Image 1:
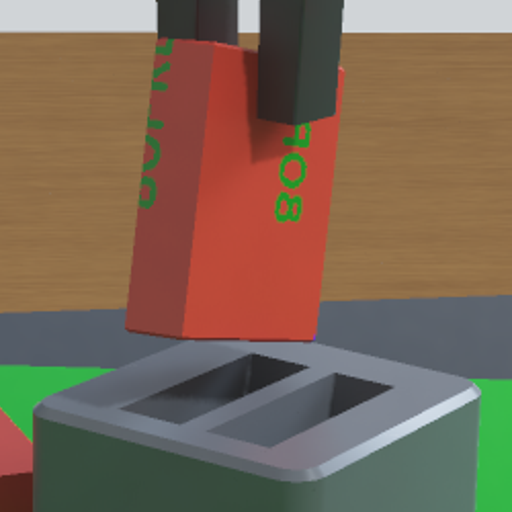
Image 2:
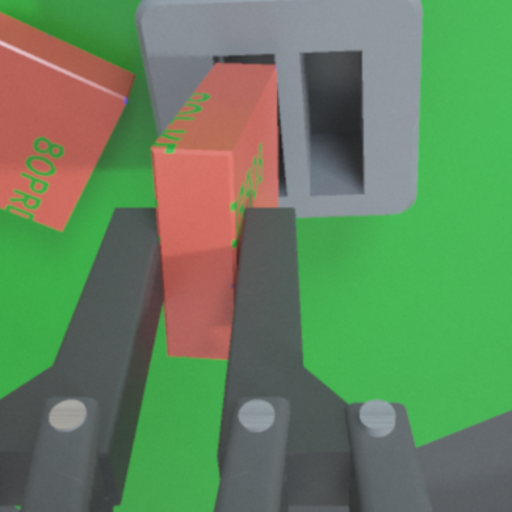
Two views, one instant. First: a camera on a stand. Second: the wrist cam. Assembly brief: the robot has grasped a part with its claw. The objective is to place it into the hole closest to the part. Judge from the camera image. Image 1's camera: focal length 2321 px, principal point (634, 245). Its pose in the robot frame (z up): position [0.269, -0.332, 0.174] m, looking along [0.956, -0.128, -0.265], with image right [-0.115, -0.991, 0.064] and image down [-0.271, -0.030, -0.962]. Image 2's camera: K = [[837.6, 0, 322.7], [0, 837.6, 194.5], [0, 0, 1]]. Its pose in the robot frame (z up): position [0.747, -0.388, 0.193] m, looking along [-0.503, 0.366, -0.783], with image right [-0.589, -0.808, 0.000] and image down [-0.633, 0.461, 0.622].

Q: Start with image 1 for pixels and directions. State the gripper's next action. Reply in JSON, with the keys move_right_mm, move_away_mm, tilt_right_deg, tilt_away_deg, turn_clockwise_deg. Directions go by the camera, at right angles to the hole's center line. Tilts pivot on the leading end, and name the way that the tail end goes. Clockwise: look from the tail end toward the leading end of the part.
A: {"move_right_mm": -0.7, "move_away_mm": -1.0, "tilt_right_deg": -5, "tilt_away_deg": -14, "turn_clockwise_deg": -3}
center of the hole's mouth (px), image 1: (217, 387)
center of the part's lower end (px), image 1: (222, 337)
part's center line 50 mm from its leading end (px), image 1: (253, 60)
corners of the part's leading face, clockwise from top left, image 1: (128, 332), (260, 335), (310, 342), (181, 340)
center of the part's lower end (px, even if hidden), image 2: (249, 149)
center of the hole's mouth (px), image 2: (252, 130)
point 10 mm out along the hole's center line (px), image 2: (249, 156)
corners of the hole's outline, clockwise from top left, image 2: (212, 56), (274, 53), (287, 196), (232, 198)
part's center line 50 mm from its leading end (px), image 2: (198, 257)
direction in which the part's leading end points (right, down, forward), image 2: [0.08, -0.40, 0.91]
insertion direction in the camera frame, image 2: [0.00, -0.62, 0.78]
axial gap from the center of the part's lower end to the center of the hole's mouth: 9.1 mm
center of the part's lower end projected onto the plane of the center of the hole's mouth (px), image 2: (251, 126)
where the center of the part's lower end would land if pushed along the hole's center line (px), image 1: (221, 385)

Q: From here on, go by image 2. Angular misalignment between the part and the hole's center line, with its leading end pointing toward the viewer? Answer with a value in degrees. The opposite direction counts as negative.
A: -14

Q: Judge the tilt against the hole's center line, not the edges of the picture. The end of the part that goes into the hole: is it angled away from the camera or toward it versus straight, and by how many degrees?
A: Away from the camera, 14°
